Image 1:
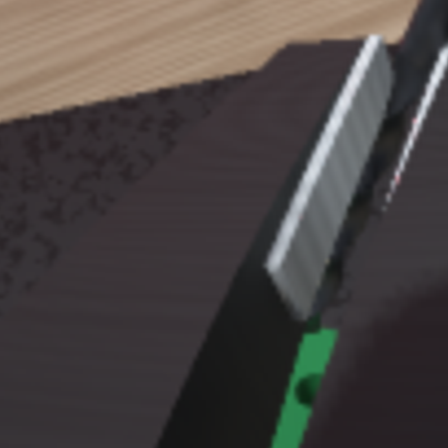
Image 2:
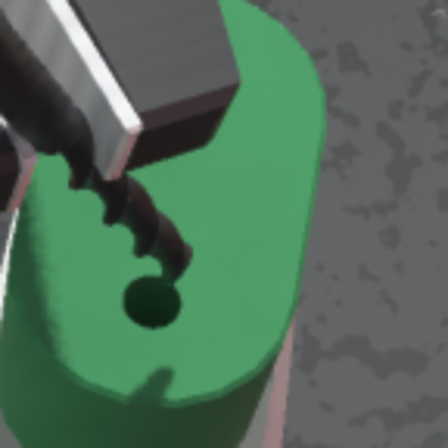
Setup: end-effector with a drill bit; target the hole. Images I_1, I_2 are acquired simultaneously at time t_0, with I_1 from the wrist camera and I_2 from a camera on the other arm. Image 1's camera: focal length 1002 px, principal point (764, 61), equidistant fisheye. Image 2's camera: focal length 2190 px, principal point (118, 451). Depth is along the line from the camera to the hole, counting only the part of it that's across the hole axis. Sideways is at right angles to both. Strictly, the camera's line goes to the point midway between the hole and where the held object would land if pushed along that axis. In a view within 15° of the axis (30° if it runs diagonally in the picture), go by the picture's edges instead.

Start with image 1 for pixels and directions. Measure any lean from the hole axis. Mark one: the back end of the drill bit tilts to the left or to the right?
right

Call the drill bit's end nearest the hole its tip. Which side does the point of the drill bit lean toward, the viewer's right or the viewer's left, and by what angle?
The viewer's left, 22.2°

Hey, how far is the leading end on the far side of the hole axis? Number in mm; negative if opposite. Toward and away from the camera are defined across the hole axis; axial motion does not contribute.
1

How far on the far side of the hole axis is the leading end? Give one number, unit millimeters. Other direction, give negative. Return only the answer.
1
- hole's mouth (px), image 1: (314, 390)
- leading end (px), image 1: (303, 327)
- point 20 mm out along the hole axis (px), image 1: (278, 247)
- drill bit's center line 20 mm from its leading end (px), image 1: (361, 184)
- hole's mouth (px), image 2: (151, 302)
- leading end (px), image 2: (176, 265)
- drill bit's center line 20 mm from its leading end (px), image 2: (111, 191)
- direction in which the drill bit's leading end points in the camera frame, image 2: [0.22, 0.14, 0.96]
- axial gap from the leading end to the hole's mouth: 8 mm
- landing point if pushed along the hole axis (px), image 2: (162, 315)
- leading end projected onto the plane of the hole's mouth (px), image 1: (316, 380)

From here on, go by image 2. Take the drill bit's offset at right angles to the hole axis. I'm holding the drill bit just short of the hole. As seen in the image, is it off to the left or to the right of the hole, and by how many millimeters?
To the right, 1 mm

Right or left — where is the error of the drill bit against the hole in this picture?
Right
